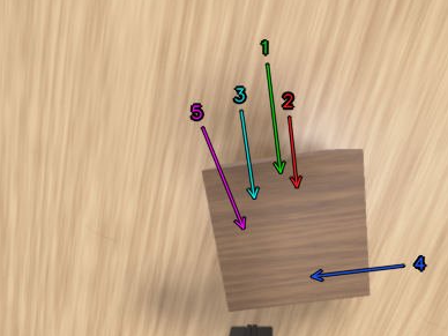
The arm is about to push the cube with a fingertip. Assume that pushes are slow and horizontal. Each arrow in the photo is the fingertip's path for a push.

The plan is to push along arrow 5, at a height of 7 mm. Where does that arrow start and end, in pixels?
From (202, 127) to (243, 228)

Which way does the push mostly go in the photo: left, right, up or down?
down

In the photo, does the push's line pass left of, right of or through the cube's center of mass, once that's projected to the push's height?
Left of it

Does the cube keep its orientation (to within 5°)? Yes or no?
No
